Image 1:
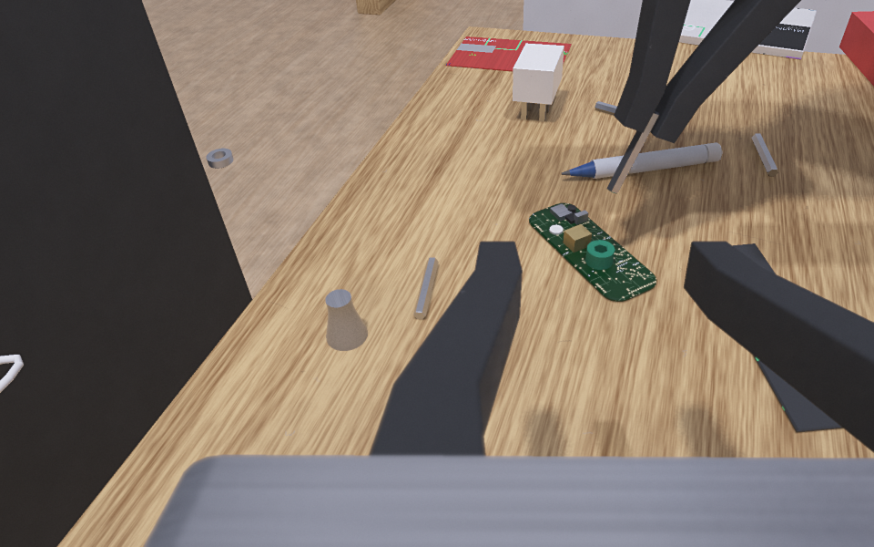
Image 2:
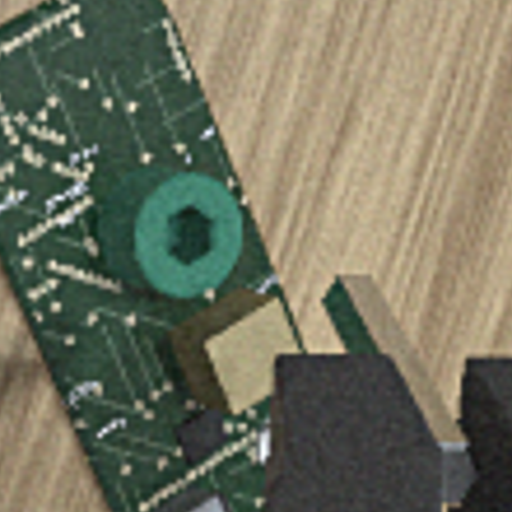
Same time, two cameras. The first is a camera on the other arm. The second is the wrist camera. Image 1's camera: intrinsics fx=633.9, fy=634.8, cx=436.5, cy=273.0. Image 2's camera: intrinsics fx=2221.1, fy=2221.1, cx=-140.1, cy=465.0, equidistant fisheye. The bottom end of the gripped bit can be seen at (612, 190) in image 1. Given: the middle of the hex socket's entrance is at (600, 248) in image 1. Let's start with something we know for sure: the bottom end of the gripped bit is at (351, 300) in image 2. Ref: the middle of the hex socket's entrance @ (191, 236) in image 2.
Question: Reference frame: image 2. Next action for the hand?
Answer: Swing the gripped bit's tail end 17° toward the top of the picture and 20° to the far side, pivoting on its tip. Turn it 24° counterclockwise, as seen from its tail end. Shift the gripped bit 2.3 mm toward the top of the picture and 1.4 mm to the far side. Then slide it straight in.
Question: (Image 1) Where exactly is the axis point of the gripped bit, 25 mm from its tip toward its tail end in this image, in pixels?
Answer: (639, 139)
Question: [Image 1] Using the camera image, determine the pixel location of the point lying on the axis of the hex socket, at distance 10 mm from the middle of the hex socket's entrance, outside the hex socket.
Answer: (603, 231)
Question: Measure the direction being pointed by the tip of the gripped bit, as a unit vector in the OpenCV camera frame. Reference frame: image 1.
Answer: [-0.33, 0.81, 0.48]
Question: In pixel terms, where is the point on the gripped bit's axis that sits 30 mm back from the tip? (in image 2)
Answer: (423, 434)
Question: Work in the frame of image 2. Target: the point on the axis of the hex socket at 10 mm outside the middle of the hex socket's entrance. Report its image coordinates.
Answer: (243, 248)
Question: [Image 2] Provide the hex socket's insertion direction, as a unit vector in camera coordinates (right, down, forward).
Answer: [-0.38, -0.21, 0.90]
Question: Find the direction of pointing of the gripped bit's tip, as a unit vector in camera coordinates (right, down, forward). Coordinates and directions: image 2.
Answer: [0.01, -0.41, 0.91]
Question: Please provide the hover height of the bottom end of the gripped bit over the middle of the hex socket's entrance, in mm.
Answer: 31.5 mm
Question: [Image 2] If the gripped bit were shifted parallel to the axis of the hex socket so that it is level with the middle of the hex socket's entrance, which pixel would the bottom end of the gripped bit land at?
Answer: (174, 255)
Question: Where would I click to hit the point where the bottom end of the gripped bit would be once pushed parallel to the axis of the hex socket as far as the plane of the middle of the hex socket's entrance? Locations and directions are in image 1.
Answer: (604, 245)
